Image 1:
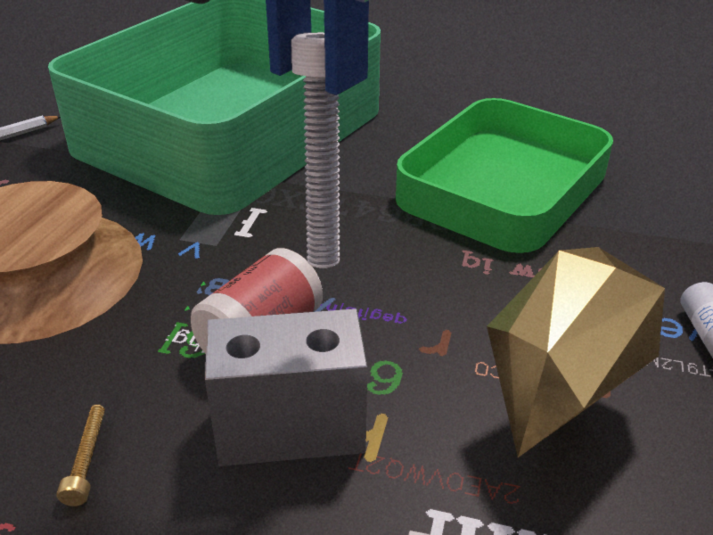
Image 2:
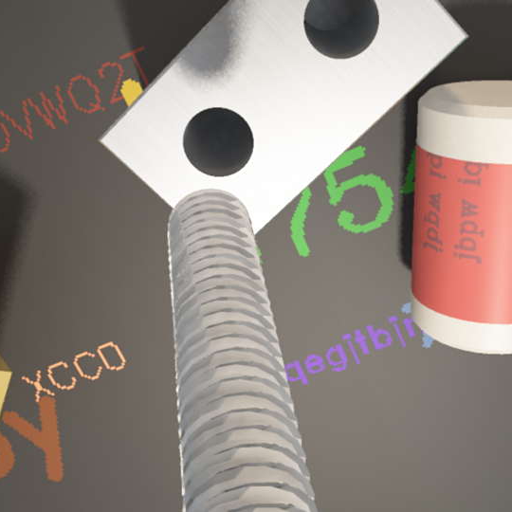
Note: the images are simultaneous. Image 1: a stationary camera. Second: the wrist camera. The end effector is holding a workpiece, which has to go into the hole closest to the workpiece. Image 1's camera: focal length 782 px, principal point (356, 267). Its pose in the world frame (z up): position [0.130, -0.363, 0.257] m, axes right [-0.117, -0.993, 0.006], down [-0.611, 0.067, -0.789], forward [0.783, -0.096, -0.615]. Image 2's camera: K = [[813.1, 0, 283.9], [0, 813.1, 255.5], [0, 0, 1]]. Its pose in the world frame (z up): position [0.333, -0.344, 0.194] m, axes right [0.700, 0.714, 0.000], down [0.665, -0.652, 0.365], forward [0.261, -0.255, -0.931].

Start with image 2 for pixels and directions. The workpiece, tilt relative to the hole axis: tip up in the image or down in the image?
up

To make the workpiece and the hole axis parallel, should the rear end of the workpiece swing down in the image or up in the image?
up

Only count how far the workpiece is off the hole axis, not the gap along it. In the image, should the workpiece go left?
Yes

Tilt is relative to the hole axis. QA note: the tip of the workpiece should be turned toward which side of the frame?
Right

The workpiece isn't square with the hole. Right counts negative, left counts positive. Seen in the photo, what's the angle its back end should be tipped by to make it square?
8°

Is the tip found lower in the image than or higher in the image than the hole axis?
lower

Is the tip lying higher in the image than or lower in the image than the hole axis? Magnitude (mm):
lower, 3.1 mm
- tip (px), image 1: (323, 261)
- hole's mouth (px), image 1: (322, 340)
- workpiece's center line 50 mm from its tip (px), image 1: (321, 124)
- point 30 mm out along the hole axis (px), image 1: (321, 279)
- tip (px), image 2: (209, 223)
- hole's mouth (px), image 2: (218, 142)
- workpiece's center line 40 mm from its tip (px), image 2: (237, 421)
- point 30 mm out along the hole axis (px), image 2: (202, 190)
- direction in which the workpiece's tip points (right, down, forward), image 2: [-0.15, -0.53, 0.83]
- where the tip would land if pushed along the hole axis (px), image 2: (226, 159)
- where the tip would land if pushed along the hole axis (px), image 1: (325, 334)

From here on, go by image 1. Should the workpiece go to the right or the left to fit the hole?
It should go to the left.
